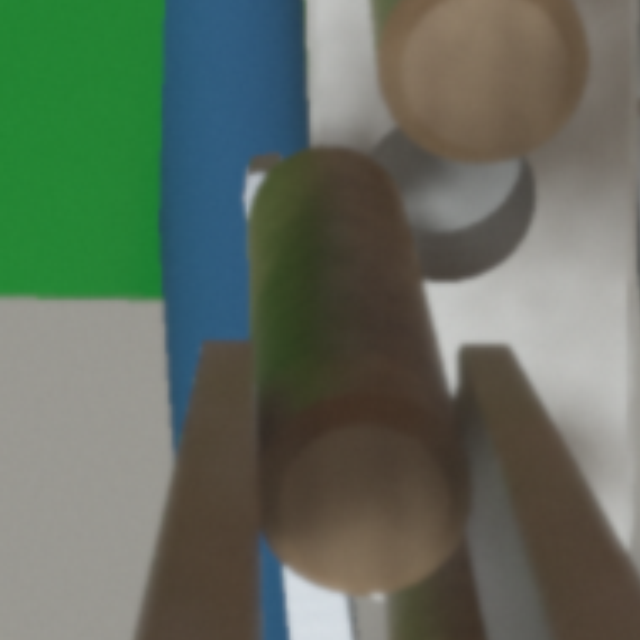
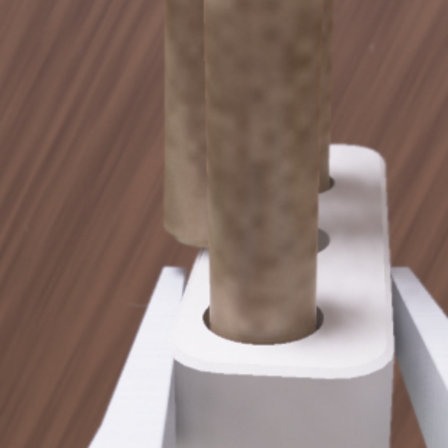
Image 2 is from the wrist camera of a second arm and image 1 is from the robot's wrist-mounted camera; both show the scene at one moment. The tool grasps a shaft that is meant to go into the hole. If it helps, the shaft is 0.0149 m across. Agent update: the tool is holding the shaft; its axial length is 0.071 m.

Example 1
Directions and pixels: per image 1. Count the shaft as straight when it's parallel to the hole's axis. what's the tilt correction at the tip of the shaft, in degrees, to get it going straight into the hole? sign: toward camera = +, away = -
+3°

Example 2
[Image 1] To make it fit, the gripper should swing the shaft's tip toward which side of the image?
Right

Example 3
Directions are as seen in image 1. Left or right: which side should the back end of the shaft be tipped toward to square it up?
Left

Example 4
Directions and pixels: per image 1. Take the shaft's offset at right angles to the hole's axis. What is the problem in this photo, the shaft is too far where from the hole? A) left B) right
A
